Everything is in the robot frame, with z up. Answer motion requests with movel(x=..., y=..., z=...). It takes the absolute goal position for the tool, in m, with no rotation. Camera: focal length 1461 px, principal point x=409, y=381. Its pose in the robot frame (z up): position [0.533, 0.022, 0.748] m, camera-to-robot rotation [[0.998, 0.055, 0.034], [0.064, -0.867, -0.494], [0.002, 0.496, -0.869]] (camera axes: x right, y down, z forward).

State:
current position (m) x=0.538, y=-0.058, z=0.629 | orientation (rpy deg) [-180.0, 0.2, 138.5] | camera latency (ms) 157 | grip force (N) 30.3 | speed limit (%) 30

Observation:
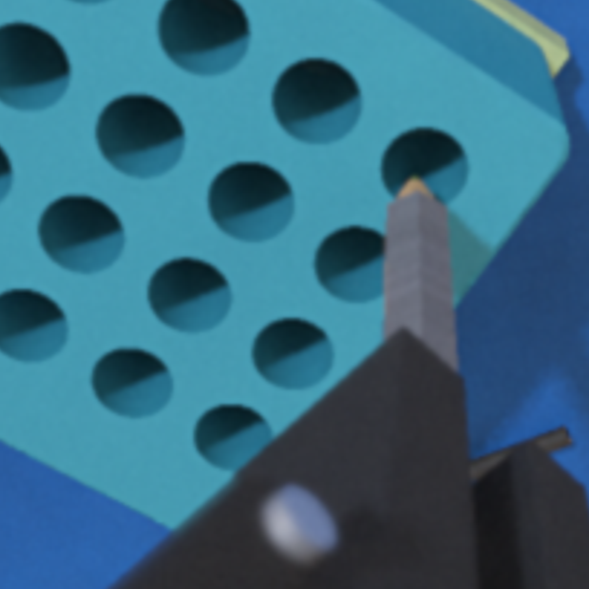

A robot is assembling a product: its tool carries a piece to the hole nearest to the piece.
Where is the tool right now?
x=0.538, y=-0.058, z=0.629

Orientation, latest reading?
[-180.0, 0.2, 138.5]
